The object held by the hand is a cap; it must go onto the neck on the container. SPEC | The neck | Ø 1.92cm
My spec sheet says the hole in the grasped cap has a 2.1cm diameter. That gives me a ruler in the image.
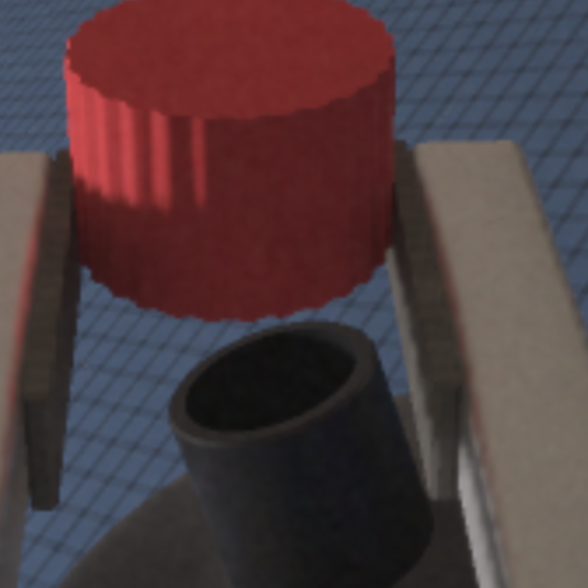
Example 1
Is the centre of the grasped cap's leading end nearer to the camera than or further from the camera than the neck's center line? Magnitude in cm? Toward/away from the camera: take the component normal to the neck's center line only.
nearer, 0.75 cm
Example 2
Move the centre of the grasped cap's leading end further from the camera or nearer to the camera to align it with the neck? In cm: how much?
further, 0.75 cm
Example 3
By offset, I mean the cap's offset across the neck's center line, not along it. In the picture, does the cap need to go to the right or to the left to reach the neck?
It needs to go to the left.
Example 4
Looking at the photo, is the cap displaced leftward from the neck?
No
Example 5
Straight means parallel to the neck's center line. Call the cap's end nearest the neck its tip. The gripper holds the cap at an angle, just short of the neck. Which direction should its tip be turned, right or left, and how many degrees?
Right, 16 degrees
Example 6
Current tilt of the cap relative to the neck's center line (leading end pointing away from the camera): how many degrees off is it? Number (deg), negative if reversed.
8
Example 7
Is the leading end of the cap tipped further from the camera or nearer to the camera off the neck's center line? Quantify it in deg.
further, 8°
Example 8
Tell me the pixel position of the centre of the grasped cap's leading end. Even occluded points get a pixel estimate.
(233, 236)
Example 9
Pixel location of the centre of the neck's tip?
(270, 378)
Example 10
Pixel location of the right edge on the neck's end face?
(373, 340)
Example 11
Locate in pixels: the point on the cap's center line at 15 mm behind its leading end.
(230, 65)
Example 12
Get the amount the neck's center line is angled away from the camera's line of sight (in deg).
62°
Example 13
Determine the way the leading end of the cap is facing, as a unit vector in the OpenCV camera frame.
[0.02, 0.91, 0.42]
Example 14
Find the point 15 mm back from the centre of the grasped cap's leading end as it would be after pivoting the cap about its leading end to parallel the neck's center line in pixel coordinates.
(173, 68)
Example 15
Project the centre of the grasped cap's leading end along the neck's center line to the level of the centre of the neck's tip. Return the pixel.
(297, 414)
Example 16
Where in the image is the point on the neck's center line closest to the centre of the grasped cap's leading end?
(208, 206)
